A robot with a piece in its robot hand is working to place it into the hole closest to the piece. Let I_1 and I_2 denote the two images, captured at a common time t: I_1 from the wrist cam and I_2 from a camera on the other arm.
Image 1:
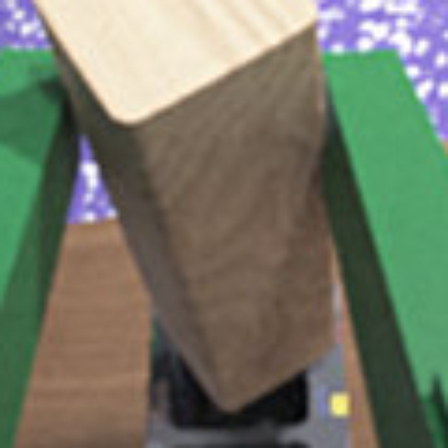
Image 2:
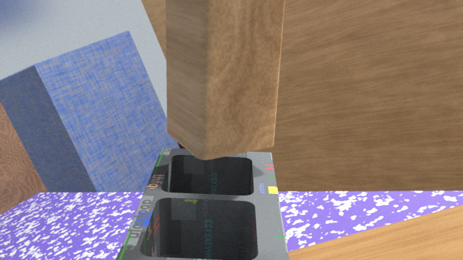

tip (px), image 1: (247, 331)
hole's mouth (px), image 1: (239, 369)
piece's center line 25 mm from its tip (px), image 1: (234, 280)
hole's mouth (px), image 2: (209, 173)
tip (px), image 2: (219, 138)
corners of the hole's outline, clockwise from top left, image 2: (172, 154), (251, 157), (254, 196), (159, 192)
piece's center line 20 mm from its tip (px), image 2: (221, 73)
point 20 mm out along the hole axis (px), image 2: (211, 110)
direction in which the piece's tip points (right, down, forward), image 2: [-0.04, 0.94, 0.35]
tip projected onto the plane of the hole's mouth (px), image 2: (218, 167)
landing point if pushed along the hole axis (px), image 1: (251, 348)
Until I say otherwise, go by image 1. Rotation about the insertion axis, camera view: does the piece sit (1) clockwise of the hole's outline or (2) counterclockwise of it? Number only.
2
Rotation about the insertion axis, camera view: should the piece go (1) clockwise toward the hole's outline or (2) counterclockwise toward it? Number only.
1
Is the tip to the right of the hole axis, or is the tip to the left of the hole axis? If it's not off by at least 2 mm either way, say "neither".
right
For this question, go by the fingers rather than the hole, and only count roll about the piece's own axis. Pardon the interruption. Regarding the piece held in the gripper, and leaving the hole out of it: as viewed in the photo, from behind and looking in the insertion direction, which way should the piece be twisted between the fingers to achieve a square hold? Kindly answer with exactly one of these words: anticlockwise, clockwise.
clockwise
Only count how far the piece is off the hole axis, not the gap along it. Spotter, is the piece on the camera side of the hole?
No
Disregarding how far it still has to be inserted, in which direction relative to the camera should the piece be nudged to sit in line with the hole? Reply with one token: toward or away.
toward
